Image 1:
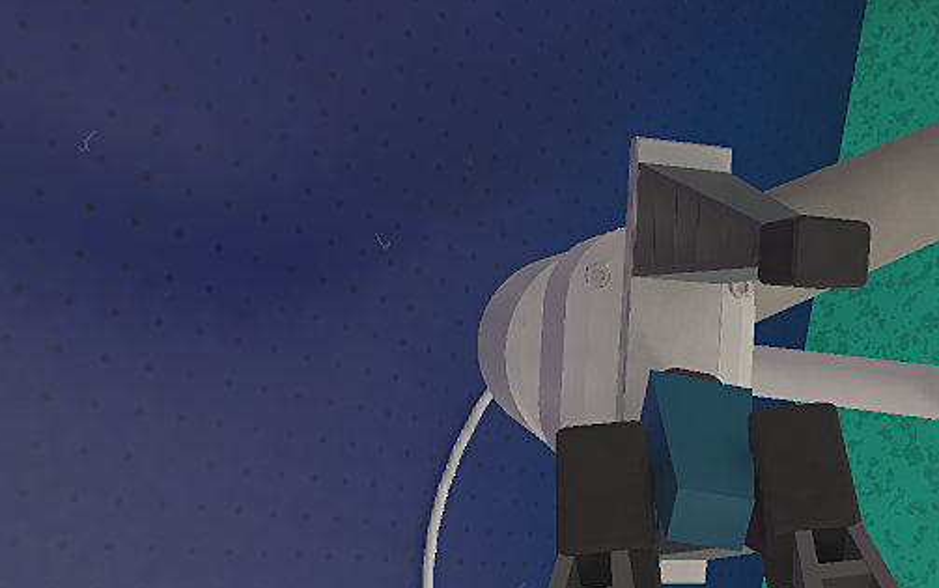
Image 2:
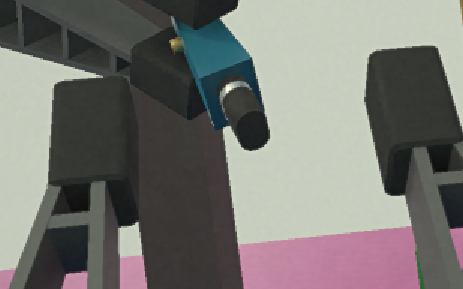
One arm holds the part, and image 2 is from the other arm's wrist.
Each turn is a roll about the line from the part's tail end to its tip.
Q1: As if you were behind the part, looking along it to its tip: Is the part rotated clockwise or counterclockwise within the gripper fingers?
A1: clockwise
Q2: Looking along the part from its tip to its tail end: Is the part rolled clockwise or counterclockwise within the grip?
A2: counterclockwise
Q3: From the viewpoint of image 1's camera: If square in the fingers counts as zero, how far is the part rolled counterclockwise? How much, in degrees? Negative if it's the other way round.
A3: -17
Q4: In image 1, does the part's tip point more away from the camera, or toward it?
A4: away
